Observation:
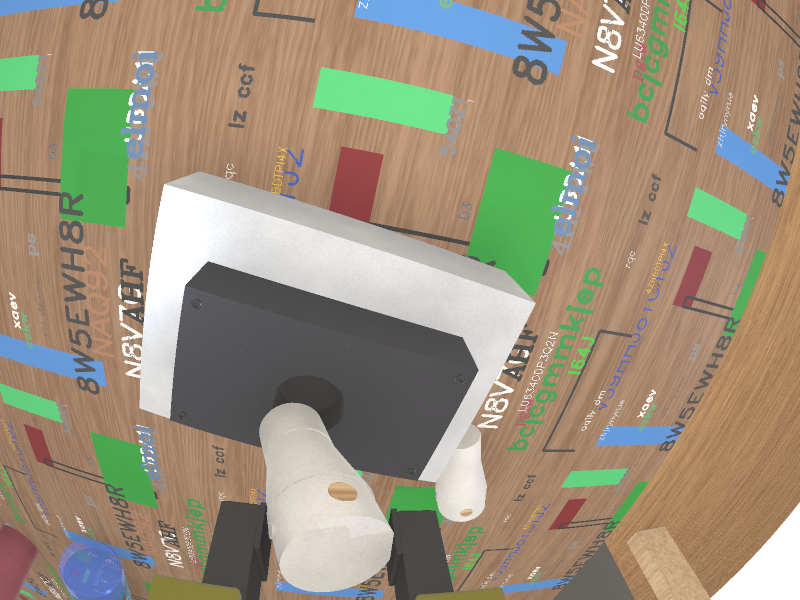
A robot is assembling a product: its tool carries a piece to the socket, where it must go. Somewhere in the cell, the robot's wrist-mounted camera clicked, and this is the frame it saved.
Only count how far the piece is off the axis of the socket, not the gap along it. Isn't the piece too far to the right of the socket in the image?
No
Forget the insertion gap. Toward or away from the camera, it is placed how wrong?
Too far away from the camera
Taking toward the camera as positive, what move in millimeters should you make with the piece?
8.3 mm
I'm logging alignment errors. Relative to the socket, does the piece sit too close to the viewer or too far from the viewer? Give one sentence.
It sits too far from the viewer.
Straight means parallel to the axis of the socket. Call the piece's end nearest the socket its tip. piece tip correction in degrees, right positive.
15.6
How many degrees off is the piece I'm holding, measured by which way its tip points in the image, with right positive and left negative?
-15.6°
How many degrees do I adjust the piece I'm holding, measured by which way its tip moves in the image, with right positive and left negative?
15.6°
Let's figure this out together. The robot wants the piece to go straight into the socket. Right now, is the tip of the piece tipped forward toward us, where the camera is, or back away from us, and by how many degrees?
Back away from us, 9.5 degrees.
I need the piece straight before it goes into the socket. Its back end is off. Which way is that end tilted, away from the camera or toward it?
Toward the camera.
